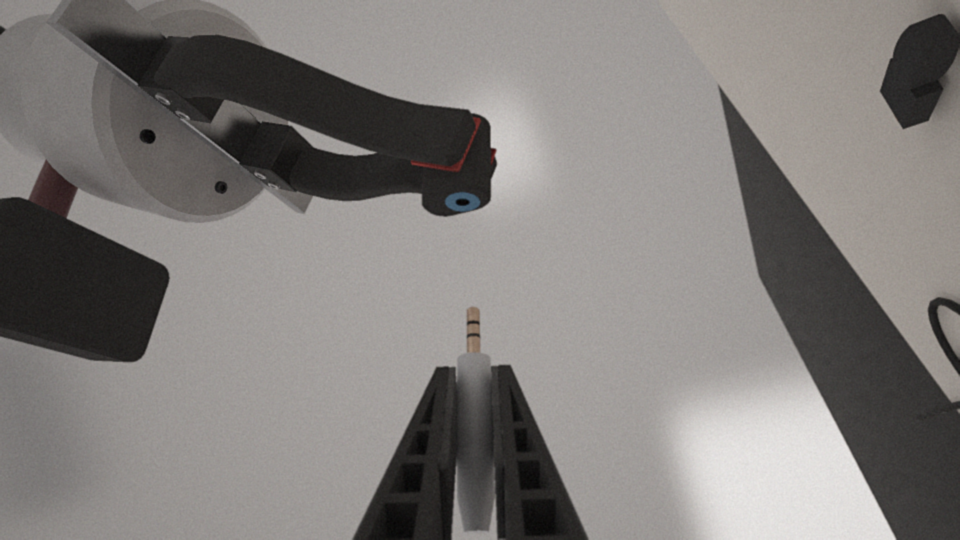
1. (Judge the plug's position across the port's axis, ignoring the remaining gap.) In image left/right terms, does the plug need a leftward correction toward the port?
Yes
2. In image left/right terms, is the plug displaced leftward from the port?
No
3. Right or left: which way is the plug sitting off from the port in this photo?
right
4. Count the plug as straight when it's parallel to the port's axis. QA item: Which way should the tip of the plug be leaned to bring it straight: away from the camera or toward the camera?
The tip should be leaned 5° toward the camera.
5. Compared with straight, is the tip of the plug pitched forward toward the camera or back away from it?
The tip is pitched back away from the camera.
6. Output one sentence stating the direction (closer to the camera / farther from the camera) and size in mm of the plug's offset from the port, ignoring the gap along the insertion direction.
The plug is 5.1 mm farther from the camera.
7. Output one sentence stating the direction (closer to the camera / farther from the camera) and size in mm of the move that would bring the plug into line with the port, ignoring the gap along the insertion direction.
Move it 5.1 mm closer to the camera.
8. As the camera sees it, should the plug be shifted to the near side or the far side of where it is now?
the near side
